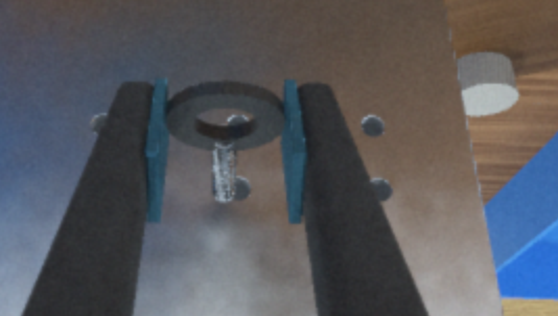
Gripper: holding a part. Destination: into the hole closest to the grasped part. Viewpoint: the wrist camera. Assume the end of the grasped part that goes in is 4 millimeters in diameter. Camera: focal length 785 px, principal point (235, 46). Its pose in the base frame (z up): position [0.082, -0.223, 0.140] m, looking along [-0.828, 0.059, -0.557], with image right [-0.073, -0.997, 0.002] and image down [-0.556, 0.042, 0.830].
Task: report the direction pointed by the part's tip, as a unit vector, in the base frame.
[-1.00, 0.10, 0.00]
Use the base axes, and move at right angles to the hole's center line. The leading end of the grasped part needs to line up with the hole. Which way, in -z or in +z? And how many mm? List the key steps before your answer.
Move right ≈ 2.7 mm, along [-0.10, -0.99, 0.04]
Move away from the camera ≈ 2.9 mm, along [0.00, -0.04, -1.00]
z: 2.7 × 0.04 + 2.9 × -1.0 = -2.8 mm
So: -z, 2.8 mm
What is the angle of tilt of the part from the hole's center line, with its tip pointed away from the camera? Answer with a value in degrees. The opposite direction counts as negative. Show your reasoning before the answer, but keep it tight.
Tip at (223, 192)
30 mm back along its center line: (225, 106)
If it were straight, that would be at (225, 106)
The difference has a component of 0.0 px toward the camera
At about 6.16 px/mm, that's 0.0 / 6.16 = 0.0 mm
Its back end leans asin(0.0 / 30) = 0° that way
So: 0
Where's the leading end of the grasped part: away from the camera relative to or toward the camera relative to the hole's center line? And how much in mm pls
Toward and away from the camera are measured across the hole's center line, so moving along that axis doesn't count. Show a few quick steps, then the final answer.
Tip at (223, 192), hole at (238, 188)
Gap along the axis ≈ 4.9 mm
Pushed straight in, it lands at (223, 203)
Its miss has a component of 15.0 px toward the camera
Scale that way ≈ 5.21 px/mm
Offset = 15.0 / 5.21 = 2.9 mm
So: toward, 2.9 mm
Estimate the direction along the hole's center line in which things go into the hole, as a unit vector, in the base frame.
[-1.00, 0.10, 0.00]
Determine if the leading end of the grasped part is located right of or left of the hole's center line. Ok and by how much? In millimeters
left, 2.7 mm
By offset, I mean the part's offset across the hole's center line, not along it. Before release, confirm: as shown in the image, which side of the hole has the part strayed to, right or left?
Left
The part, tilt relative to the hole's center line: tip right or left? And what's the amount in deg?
0 degrees
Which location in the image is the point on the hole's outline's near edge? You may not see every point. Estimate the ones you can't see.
(238, 199)
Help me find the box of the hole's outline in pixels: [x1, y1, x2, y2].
[227, 177, 250, 199]
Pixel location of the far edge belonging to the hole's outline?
(239, 177)
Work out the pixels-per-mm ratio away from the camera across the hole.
5.2
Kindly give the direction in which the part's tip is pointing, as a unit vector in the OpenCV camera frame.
[-0.02, 0.56, 0.83]
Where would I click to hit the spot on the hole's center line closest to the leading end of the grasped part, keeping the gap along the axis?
(239, 177)
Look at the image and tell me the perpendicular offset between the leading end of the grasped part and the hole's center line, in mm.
3.9 mm
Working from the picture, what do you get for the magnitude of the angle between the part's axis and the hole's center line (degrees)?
0 degrees
